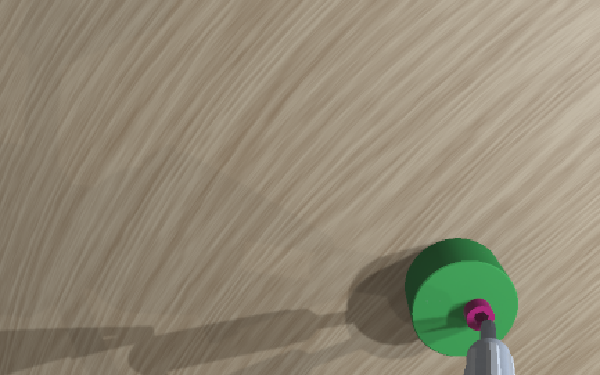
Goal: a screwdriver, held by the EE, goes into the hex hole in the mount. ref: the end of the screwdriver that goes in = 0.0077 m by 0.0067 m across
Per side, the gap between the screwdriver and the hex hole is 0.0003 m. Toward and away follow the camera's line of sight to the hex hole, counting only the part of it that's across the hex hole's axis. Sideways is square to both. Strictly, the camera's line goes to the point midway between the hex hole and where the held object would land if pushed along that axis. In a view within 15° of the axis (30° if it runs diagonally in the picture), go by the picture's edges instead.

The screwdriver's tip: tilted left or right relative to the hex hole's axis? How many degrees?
right, 8°
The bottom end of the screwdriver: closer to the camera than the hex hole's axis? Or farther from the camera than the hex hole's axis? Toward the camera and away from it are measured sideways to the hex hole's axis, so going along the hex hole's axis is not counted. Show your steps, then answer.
Tip at [487, 325], hex hole at [480, 318]
Gap along the axis ≈ 4.1 mm
Pushed straight in, it lands at [485, 321]
Its miss has a component of 5.1 px farther from the camera
Scale that way ≈ 1.69 px/mm
Offset = 5.1 / 1.69 = 3.0 mm
Answer: farther
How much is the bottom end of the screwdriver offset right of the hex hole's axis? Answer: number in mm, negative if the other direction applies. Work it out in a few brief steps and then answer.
Tip at [487, 325], hex hole at [480, 318]
Gap along the axis ≈ 4.1 mm
Pushed straight in, it lands at [485, 321]
Its miss has a component of 3.3 px right
Scale that way ≈ 2.01 px/mm
Offset = 3.3 / 2.01 = 1.6 mm
Answer: 1.6
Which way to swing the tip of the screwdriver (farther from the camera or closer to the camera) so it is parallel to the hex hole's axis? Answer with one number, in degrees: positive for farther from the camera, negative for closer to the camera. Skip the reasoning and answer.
-14
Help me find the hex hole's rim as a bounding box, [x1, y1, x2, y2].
[472, 311, 488, 325]
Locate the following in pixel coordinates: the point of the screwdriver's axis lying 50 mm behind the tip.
[488, 369]
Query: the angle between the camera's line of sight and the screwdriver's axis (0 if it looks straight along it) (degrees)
21°
